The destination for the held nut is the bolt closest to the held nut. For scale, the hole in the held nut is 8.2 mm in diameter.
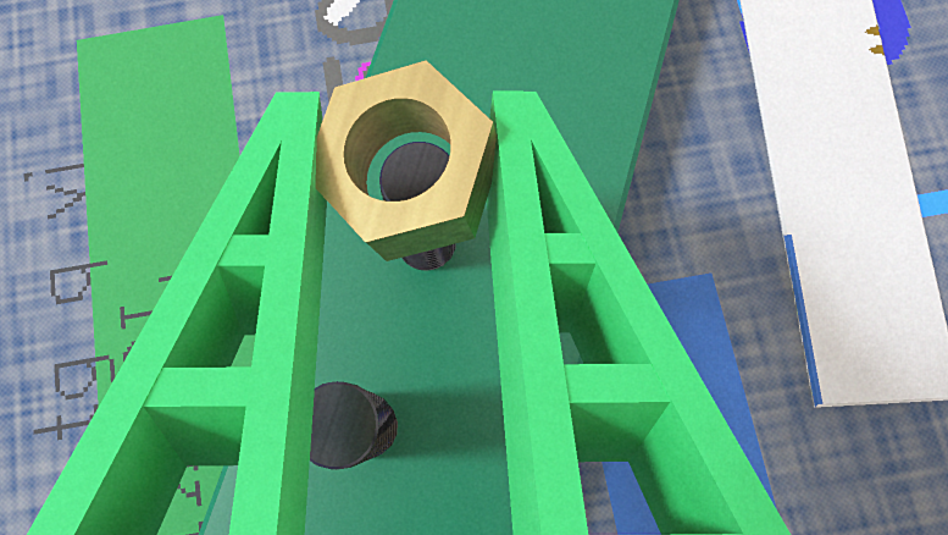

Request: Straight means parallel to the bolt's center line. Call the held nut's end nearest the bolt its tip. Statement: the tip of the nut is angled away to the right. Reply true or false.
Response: true
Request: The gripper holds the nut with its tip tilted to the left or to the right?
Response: The tip is tilted to the right.
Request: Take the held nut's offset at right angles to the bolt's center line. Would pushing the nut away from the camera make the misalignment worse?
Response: No
